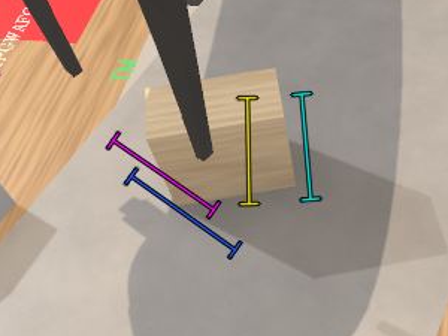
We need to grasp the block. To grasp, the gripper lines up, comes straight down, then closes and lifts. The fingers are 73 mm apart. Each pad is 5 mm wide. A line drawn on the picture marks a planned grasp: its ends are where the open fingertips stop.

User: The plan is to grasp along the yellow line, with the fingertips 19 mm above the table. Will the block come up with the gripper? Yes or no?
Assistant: Yes
